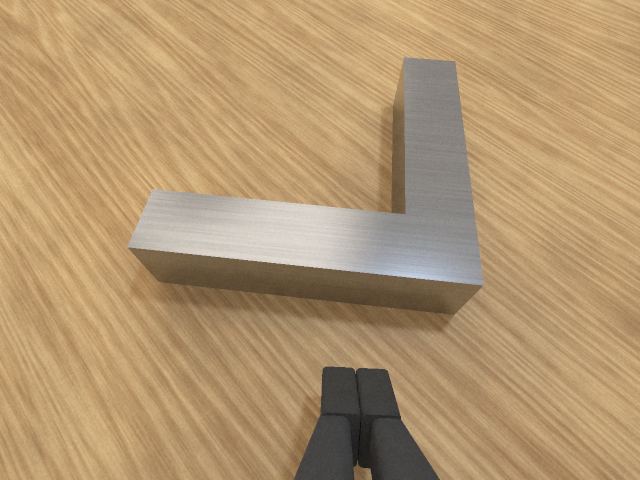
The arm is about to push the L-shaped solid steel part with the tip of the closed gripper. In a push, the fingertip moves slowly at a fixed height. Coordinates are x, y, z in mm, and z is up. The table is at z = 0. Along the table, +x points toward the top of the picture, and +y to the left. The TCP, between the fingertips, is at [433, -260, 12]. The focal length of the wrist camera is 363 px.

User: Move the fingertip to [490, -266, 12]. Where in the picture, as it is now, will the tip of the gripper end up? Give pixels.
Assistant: [361, 216]

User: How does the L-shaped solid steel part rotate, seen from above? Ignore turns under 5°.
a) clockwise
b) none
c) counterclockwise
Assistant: b

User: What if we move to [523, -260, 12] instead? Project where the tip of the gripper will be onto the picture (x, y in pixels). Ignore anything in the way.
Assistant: [343, 146]

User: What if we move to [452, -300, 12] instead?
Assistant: [484, 324]

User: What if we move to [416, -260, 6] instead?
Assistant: [354, 464]
